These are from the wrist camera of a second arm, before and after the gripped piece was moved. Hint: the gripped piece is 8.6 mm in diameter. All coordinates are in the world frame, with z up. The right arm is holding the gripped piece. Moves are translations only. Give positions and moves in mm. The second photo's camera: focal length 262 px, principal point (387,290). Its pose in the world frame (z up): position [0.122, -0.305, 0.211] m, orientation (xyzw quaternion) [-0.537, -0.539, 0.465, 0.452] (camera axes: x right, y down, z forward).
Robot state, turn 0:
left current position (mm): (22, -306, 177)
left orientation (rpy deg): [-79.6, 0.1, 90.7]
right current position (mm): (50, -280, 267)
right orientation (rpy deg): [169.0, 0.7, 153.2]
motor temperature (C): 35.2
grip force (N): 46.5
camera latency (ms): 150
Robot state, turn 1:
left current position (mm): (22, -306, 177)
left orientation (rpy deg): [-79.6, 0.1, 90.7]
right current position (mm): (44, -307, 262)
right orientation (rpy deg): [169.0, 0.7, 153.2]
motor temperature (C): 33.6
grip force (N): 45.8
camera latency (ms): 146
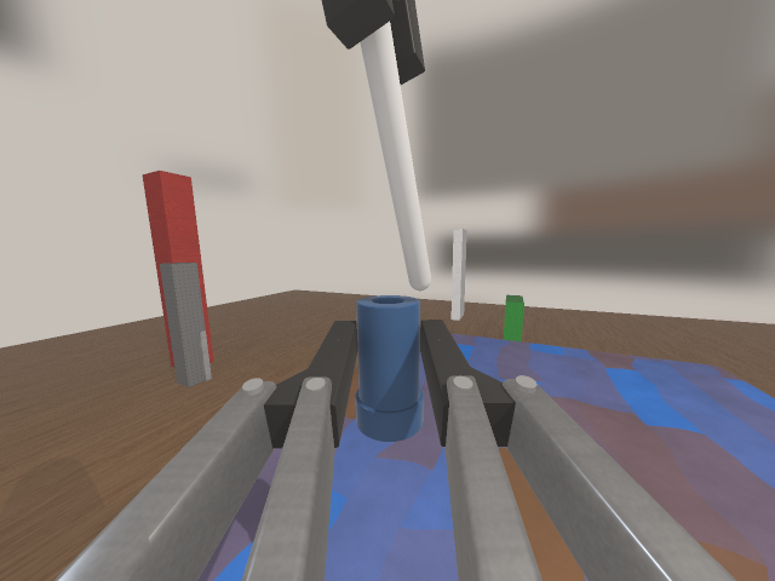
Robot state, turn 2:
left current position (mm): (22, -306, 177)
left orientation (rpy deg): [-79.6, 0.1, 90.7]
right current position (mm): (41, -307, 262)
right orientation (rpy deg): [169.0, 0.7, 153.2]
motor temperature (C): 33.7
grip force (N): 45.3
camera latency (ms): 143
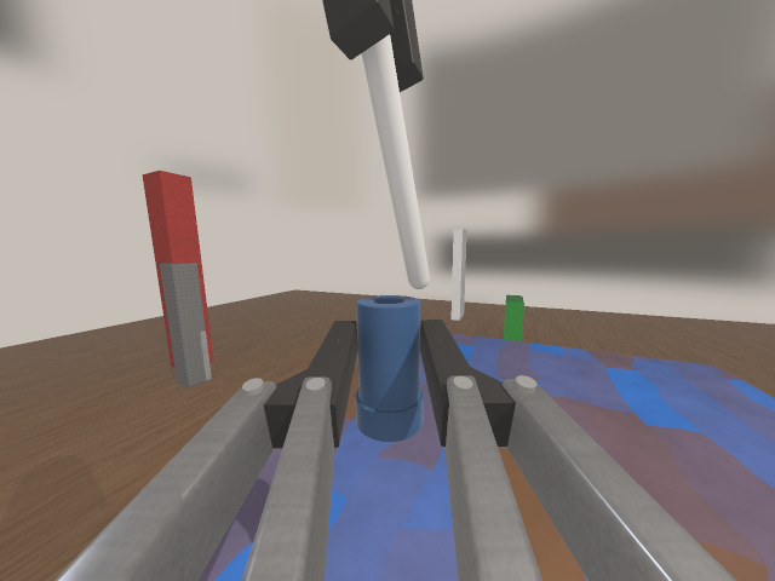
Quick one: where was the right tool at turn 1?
(44, -307, 262)

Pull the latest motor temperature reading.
33.7 C

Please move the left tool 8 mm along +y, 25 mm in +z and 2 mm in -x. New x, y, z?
(20, -298, 202)
